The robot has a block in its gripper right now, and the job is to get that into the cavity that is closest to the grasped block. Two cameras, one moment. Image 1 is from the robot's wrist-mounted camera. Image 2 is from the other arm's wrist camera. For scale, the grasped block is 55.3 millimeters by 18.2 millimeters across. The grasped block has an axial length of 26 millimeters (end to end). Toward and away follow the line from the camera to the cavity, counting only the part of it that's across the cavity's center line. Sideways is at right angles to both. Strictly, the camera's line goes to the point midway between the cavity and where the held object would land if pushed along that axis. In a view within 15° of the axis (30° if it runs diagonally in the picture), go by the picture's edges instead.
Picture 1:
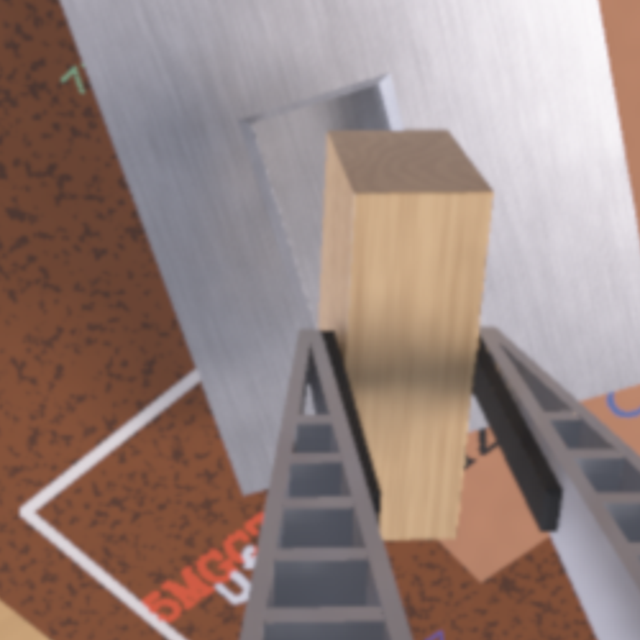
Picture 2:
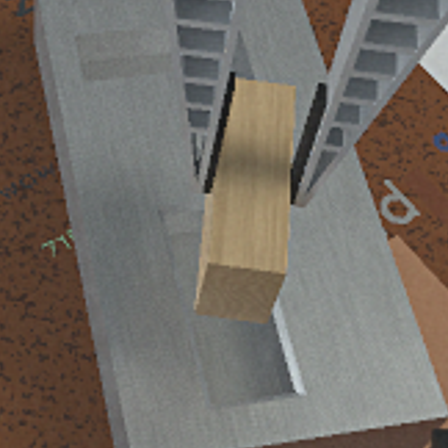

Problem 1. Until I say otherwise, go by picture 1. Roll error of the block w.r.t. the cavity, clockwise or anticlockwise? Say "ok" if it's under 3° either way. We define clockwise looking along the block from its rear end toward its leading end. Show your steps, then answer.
Across its leading end, its midline runs from (319, 295) to (432, 293)
Matched to the cavity, that would run from (321, 310) to (431, 278)
So it's rolled about 18° clockwise
=> clockwise
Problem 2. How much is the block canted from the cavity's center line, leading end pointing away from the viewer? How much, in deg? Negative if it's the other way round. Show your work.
Leading end at (376, 294)
20 mm back along its center line: (400, 357)
If it were straight, that would be at (400, 356)
The difference has a component of 0.2 px away from the viewer
At about 6.01 px/mm, that's 0.2 / 6.01 = 0.0 mm
Its rear end leans asin(0.0 / 20) = 0° that way
=> 0
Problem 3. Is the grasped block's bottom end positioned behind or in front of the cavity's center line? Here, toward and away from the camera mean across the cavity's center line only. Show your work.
Picture 1: leading end at (376, 294), cavity at (359, 256)
Picture 2: leading end at (237, 225), cavity at (228, 296)
Let g be the gap along the axis, d the offset away from picture 1's camera, and s the offset to the right in picture 1
s ≈ 0.4 mm
In picture 1 it looks 6.6 mm out along the axis: 0.44 g + 0.9 d = 6.6
In picture 2 it looks 18.5 mm out along the axis: 0.49 g - 0.73 d + 0.47 s = 18.5
Solving: g = 27.9 mm, d = -6.3 mm
=> in front
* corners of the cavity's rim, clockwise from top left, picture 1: (252, 127), (381, 87), (456, 374), (340, 407)
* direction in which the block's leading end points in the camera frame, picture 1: [-0.03, -0.39, 0.92]
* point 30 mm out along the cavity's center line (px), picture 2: (245, 242)
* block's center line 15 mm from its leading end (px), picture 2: (246, 194)
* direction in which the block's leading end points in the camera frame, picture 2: [-0.06, 0.51, 0.86]
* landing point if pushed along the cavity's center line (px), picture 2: (222, 277)
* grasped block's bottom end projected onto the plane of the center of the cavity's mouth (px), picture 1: (350, 227)
